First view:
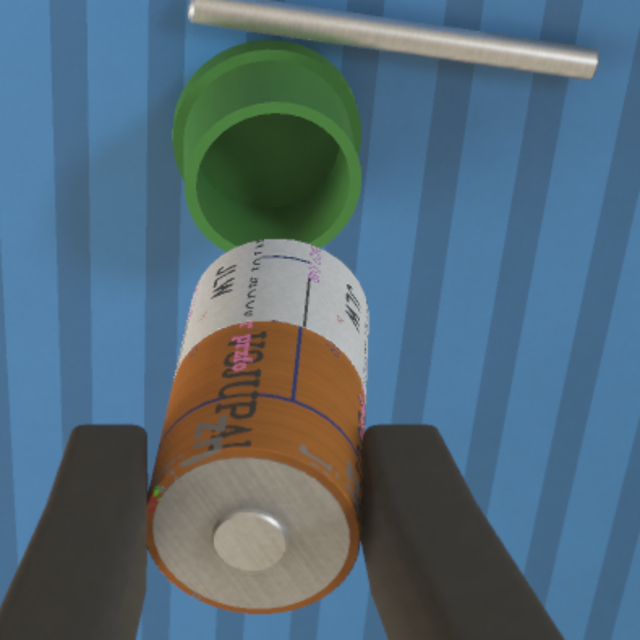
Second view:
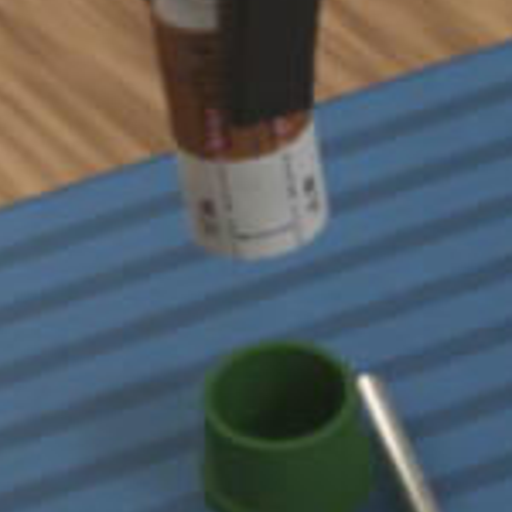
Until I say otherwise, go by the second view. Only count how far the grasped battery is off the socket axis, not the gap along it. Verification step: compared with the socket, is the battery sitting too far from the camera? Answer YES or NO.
YES
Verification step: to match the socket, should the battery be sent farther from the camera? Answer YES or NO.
NO
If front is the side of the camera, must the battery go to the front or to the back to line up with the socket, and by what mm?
To the front, 2 mm.
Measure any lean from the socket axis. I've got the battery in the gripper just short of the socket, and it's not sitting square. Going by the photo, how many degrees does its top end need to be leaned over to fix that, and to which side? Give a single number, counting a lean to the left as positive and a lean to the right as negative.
-3°
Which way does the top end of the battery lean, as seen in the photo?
Left
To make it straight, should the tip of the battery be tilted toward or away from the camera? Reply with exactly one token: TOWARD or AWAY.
AWAY
